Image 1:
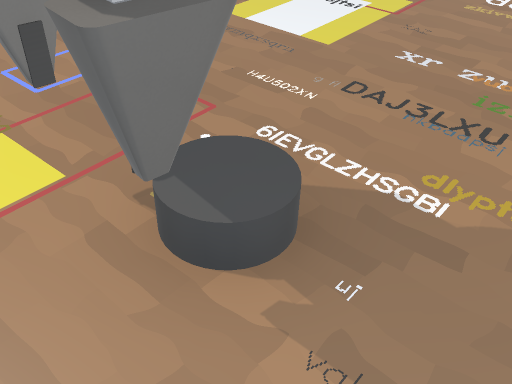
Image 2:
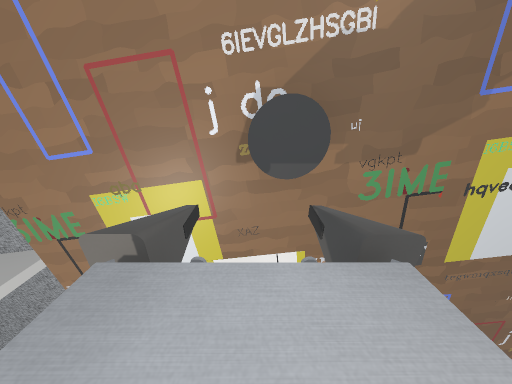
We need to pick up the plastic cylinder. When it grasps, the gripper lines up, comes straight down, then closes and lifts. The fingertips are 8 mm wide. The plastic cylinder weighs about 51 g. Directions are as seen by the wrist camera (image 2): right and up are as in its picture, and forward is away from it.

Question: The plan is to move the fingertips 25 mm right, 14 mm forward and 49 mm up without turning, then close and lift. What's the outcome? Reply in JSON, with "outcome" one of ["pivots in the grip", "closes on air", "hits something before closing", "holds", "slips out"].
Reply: {"outcome": "holds"}
